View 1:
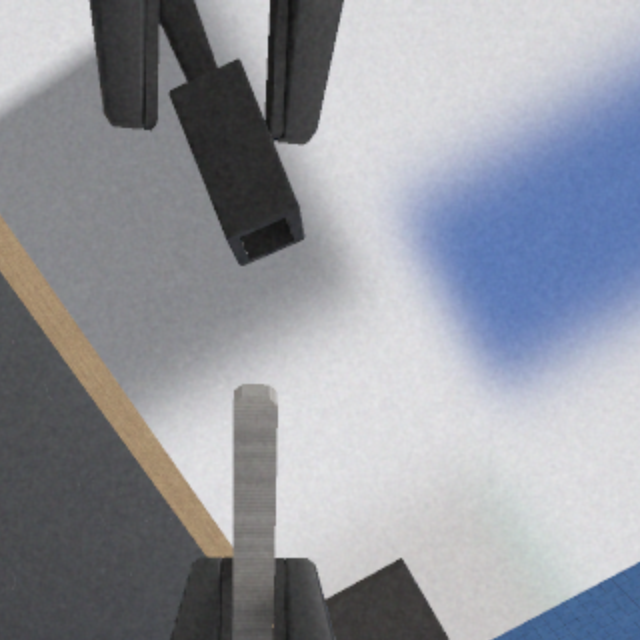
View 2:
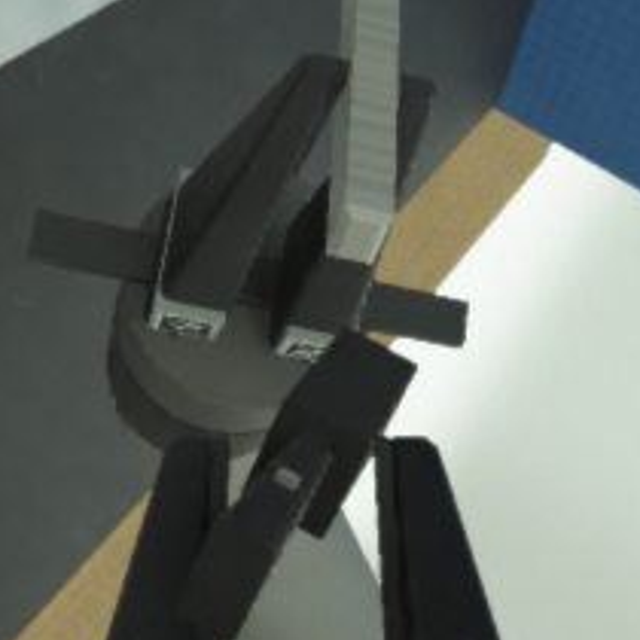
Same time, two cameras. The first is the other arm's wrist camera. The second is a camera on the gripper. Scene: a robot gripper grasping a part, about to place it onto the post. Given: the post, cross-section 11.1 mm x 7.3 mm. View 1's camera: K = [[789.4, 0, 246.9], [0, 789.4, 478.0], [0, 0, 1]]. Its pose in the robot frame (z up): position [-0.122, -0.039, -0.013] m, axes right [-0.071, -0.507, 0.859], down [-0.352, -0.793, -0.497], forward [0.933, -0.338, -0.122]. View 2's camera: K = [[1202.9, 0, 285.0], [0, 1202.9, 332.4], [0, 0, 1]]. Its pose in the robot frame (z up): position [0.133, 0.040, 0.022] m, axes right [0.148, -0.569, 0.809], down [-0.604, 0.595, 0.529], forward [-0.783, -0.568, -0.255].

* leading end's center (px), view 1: [268, 239]
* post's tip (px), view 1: [255, 390]
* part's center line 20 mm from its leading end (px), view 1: [220, 120]
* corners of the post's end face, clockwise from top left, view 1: [242, 384], [268, 384], [269, 396], [241, 396]
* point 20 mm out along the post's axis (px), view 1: [256, 266]
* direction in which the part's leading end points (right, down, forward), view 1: [0.36, 0.93, -0.06]
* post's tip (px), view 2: [358, 241]
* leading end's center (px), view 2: [360, 388]
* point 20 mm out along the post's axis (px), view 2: [353, 350]
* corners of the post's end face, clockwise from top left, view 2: [351, 219], [382, 226], [365, 262], [336, 256]
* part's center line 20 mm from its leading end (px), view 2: [313, 456]
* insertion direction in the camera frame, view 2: [0.07, -0.78, 0.62]
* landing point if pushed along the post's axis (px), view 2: [365, 254]
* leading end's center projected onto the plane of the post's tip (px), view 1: [265, 394]

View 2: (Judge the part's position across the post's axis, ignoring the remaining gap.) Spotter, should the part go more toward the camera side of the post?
Yes

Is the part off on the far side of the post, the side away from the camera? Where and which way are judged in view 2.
Yes

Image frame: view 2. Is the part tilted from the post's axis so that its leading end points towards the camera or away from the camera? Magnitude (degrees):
28 degrees away

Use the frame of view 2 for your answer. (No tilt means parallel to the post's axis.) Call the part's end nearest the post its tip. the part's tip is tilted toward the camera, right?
no

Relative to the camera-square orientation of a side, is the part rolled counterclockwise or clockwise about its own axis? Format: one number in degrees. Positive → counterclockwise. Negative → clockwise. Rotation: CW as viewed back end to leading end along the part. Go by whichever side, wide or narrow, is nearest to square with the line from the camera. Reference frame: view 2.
7

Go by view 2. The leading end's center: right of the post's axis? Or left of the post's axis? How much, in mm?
1 mm right

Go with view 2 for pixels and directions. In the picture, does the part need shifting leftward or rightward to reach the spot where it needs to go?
It needs shifting leftward.

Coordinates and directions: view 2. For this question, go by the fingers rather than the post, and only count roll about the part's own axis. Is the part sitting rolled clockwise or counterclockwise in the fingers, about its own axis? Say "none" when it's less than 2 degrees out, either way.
clockwise

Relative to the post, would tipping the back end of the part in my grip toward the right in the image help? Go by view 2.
Yes

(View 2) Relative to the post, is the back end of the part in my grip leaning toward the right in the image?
No

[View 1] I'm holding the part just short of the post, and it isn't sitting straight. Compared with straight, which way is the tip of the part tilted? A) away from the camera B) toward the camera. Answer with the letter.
B

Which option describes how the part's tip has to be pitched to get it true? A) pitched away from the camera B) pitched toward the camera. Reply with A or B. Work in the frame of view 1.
A

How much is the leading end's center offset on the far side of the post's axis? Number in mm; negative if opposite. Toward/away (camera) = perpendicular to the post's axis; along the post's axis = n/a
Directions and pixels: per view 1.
-2

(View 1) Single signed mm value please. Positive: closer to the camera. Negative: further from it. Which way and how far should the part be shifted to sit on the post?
-2
